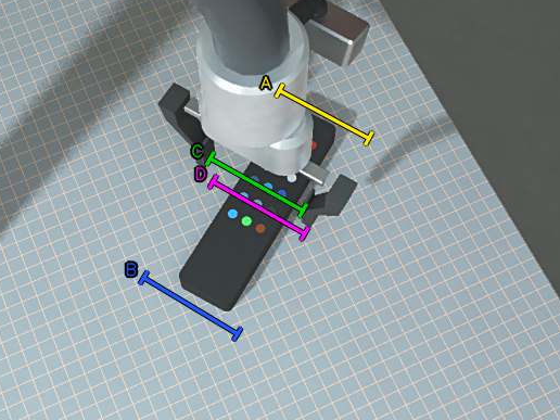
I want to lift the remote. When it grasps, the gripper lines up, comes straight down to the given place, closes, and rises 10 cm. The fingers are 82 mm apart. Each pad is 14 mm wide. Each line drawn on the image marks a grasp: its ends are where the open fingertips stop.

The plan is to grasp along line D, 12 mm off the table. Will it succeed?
Yes
